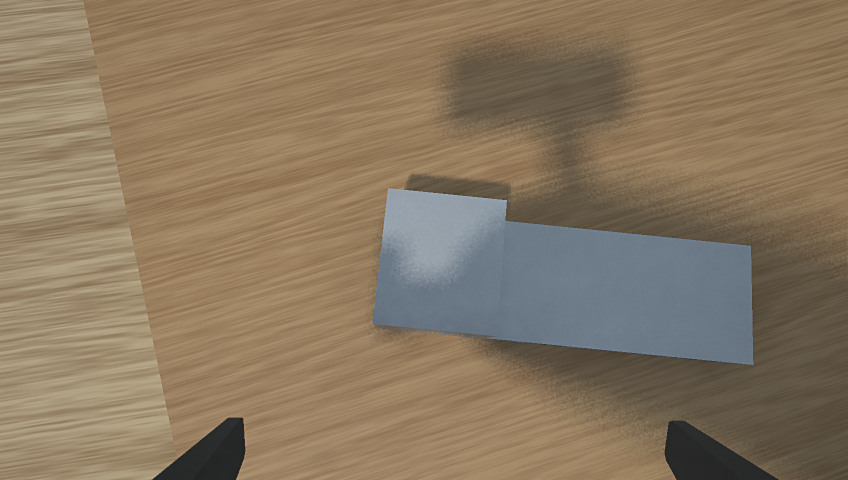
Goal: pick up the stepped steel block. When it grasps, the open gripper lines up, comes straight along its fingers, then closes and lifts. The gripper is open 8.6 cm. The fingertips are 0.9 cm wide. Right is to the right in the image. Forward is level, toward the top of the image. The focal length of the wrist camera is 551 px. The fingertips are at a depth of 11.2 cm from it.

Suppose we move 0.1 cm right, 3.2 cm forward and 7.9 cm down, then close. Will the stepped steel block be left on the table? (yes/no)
yes

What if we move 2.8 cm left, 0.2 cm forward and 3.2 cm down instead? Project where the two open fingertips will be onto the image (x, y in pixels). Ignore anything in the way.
[173, 409] and [504, 411]

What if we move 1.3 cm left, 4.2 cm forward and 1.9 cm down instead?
[225, 245] and [567, 250]

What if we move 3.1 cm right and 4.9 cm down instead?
[401, 408] and [693, 410]

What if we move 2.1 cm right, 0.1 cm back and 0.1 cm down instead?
[349, 441] and [765, 444]

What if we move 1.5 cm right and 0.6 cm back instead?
[317, 464] and [740, 466]

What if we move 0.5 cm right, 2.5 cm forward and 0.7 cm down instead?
[283, 310] and [665, 315]
